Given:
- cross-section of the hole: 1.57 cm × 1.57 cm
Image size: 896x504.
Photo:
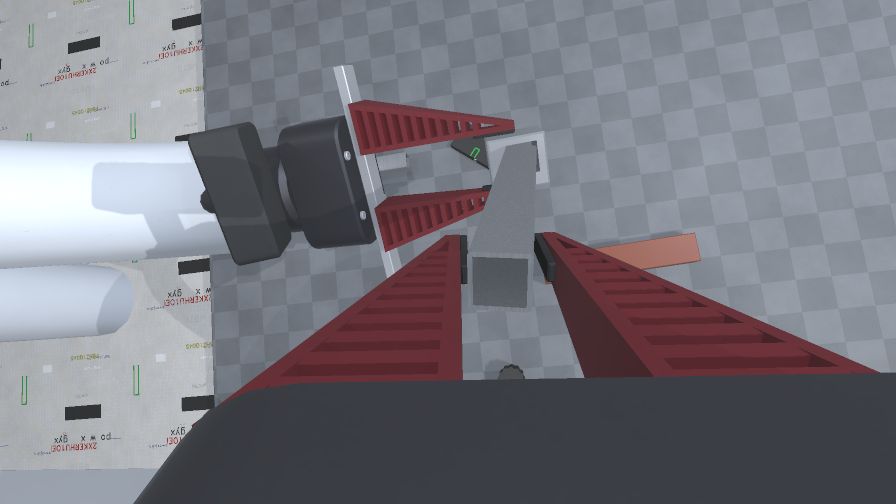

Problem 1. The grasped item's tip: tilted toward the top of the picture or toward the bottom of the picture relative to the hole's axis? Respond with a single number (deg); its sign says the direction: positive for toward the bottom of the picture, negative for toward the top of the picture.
-2
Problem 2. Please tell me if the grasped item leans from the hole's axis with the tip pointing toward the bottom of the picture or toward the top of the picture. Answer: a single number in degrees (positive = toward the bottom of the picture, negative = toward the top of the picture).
-2
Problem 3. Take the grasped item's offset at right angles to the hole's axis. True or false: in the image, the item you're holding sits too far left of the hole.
True
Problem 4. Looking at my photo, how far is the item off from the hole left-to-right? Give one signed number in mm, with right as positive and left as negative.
-1.3 mm
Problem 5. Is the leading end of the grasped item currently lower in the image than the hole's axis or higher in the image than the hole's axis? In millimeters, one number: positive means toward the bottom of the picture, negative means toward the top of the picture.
0.5
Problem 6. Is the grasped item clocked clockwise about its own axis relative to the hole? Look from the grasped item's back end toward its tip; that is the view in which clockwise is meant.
Yes
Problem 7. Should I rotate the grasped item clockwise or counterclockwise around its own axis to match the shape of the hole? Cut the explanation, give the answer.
Counterclockwise
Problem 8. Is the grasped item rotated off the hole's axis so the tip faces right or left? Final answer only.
Right
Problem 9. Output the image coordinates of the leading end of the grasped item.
[520, 160]
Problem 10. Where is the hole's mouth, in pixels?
[522, 158]
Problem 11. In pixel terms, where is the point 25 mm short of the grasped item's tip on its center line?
[518, 172]
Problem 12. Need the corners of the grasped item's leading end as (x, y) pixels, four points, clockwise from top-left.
[505, 145], [536, 145], [535, 175], [505, 175]
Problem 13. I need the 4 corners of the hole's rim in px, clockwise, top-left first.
[505, 146], [536, 140], [540, 171], [509, 176]
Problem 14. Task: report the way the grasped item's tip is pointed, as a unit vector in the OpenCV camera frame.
[0.18, -0.39, 0.90]
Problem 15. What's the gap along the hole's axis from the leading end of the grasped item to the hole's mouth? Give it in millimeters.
Hard to tell from nearly end-on: roughly 0 to 19 mm. A look from the side would settle it.
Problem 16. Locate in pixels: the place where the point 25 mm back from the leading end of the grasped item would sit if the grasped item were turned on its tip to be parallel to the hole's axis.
[528, 170]
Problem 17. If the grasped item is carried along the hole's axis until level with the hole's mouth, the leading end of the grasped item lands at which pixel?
[520, 159]
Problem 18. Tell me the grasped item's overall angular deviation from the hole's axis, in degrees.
9
